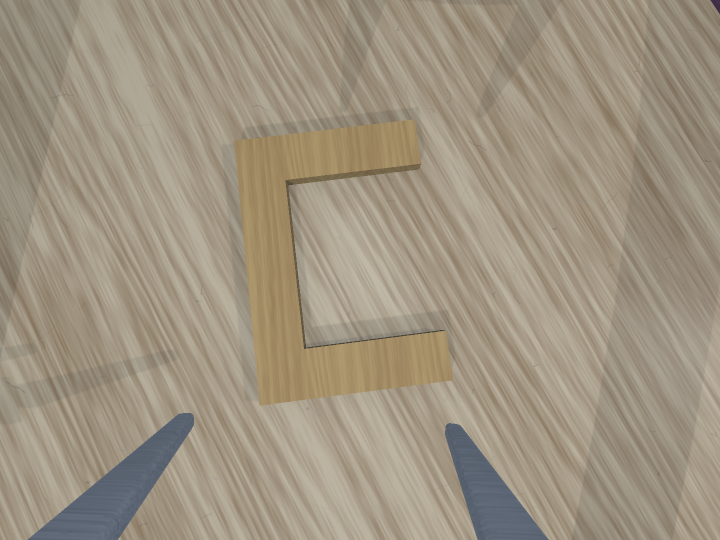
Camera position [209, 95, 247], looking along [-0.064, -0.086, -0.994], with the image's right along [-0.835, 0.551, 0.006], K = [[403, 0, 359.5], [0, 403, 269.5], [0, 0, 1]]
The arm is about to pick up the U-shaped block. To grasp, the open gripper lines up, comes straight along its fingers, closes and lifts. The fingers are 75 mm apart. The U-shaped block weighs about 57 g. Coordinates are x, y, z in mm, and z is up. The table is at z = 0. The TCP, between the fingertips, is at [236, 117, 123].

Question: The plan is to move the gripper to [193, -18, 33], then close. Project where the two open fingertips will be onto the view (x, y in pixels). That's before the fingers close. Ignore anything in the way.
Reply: [200, 123] and [335, 128]

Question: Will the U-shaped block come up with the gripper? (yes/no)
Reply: no

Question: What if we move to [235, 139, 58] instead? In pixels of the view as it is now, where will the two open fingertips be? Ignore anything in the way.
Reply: [280, 423] and [445, 430]

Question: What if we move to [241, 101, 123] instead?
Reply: [154, 383] and [403, 392]

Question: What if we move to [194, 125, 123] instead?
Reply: [327, 363] and [574, 373]

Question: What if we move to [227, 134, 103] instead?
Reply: [267, 431] and [484, 440]
